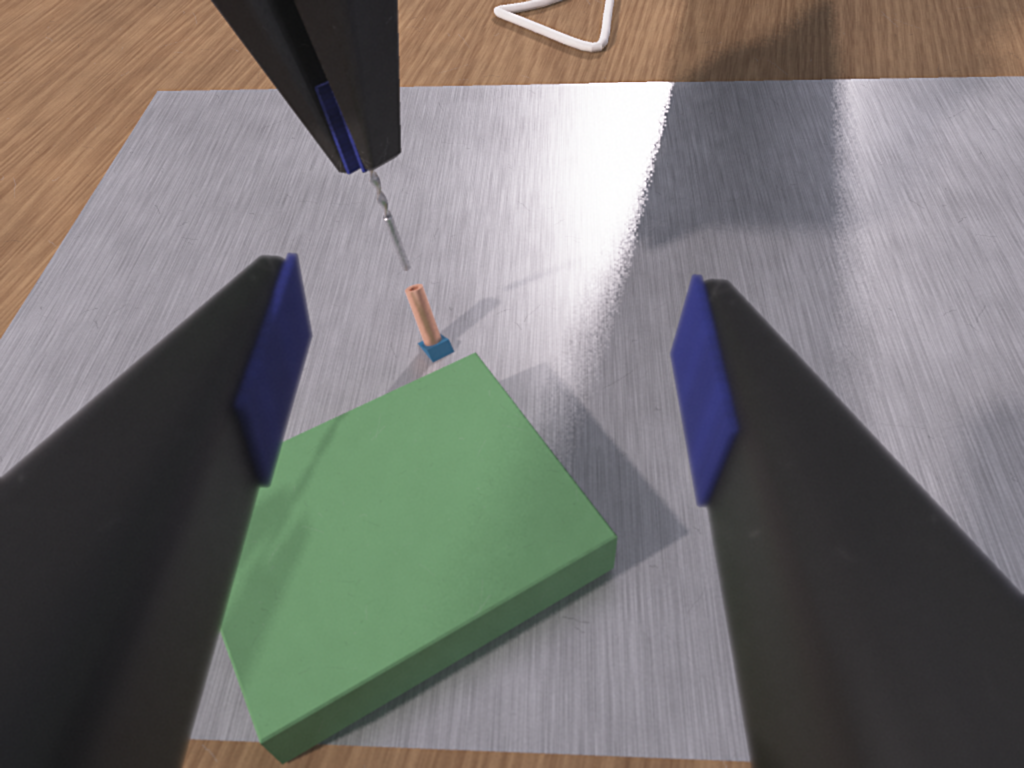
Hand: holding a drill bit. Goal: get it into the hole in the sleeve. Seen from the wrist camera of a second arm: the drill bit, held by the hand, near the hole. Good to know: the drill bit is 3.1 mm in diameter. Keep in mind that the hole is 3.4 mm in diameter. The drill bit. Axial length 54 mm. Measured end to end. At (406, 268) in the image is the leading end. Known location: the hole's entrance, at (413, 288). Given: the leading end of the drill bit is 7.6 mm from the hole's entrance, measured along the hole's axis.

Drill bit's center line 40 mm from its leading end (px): (373, 176)
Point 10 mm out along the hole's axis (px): (404, 261)
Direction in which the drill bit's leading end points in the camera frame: [0.13, 0.55, 0.82]
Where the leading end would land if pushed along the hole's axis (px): (413, 288)
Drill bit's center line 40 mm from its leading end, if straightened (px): (364, 152)
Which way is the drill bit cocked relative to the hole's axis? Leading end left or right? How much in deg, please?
0 degrees
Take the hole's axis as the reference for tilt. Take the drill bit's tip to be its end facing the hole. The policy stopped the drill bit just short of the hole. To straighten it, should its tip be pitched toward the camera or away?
Its tip should be pitched toward the camera.
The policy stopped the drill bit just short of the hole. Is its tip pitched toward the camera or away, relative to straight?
Its tip is pitched away from the camera.
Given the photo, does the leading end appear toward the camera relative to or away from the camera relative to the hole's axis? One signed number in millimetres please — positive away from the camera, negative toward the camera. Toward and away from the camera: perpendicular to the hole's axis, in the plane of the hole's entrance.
0.0
